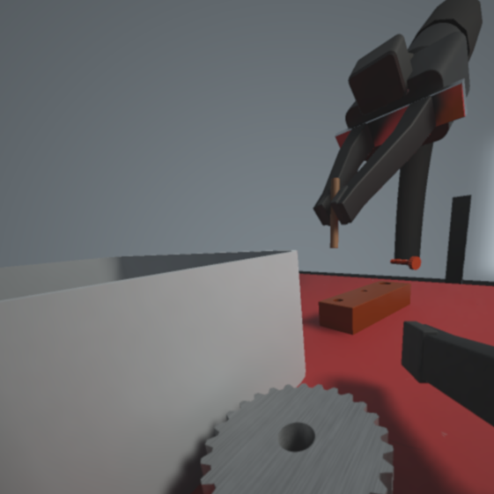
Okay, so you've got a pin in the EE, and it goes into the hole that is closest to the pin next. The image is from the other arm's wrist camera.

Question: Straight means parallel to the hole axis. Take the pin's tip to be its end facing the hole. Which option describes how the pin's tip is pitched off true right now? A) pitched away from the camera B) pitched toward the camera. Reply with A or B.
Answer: B
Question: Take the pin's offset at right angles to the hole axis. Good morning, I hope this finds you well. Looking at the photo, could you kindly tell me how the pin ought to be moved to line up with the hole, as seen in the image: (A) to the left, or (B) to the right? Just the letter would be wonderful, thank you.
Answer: B
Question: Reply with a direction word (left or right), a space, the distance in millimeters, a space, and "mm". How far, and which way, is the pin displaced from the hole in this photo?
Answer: left 2 mm
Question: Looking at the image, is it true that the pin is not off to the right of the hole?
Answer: Yes
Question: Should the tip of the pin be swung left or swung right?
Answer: It should be swung right.
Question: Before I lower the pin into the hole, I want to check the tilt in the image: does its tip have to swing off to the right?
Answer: Yes
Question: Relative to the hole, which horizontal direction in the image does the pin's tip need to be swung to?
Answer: Right
